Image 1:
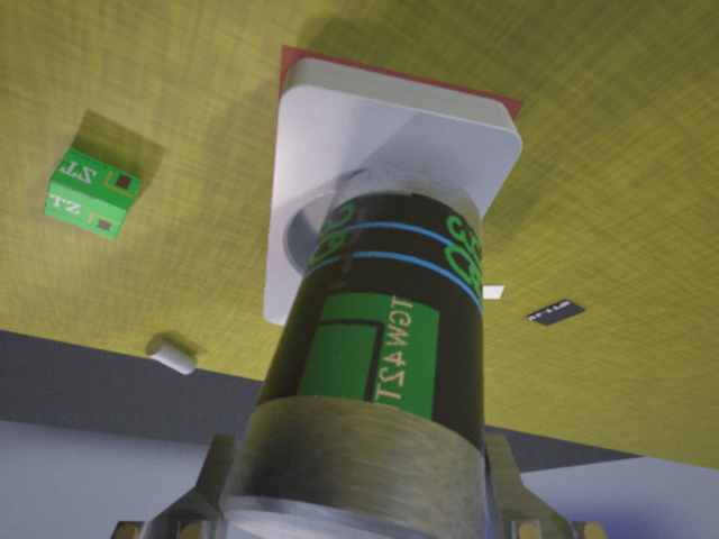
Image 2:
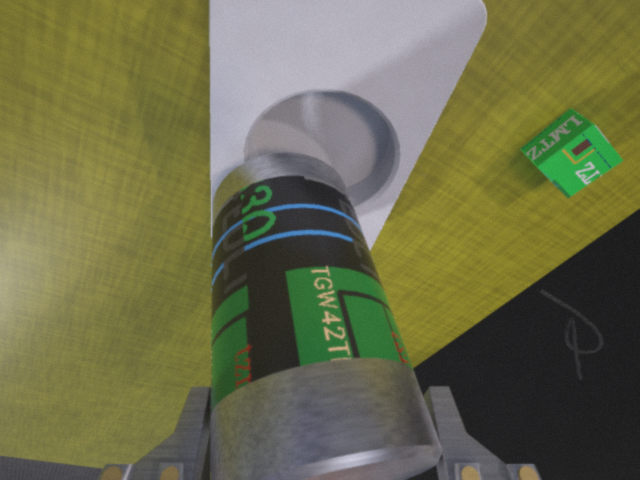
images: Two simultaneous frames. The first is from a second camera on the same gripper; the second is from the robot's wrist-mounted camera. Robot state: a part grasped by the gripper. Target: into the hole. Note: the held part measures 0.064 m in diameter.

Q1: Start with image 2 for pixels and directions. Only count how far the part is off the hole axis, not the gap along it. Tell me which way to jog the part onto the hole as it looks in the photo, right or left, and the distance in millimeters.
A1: Right, 17.5 millimeters
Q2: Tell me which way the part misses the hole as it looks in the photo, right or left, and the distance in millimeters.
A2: Left, 17.5 millimeters
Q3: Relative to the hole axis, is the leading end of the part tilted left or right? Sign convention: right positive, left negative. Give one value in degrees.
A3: -10.9
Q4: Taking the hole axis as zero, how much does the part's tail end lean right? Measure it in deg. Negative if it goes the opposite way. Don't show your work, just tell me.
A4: 10.9
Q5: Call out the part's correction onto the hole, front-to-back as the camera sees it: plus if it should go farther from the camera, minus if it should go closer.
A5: -21.1 mm
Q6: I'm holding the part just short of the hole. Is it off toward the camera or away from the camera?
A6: It's off away from the camera.
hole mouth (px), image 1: x=357, y=248
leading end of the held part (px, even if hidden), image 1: x=402, y=227
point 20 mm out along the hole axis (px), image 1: x=357, y=280
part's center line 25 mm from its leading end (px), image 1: x=395, y=271
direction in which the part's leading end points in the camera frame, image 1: [0.19, -0.74, 0.65]
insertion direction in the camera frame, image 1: [0.00, -0.75, 0.66]
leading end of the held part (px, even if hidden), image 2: x=281, y=206
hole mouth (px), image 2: x=321, y=164
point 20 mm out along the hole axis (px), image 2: x=322, y=193
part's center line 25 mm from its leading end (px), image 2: x=288, y=245
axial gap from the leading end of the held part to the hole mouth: 7.0 mm
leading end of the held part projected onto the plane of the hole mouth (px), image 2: x=282, y=196
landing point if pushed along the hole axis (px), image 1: x=401, y=216
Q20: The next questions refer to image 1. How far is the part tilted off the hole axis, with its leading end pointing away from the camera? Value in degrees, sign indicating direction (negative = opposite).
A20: 0.9
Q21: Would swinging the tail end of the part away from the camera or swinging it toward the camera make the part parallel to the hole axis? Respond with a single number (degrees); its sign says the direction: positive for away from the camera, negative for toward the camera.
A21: 0.9
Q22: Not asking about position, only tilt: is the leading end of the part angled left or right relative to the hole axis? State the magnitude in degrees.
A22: 10.9 degrees right
